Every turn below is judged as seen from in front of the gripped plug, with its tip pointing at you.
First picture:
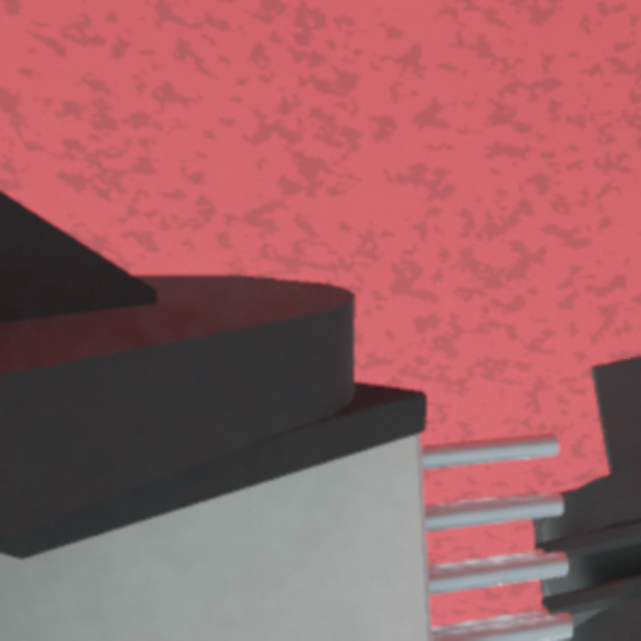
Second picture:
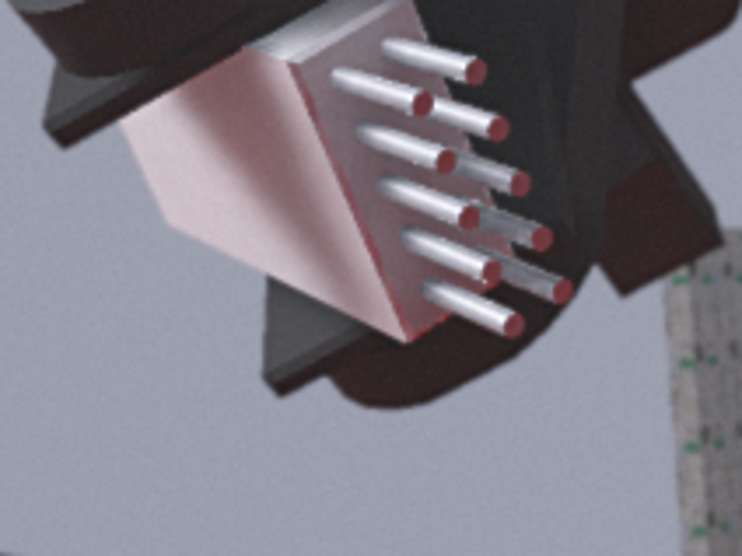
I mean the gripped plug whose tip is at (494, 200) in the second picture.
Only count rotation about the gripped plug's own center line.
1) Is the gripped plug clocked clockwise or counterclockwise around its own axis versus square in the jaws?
clockwise
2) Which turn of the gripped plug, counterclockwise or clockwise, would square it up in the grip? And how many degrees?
counterclockwise, 14°
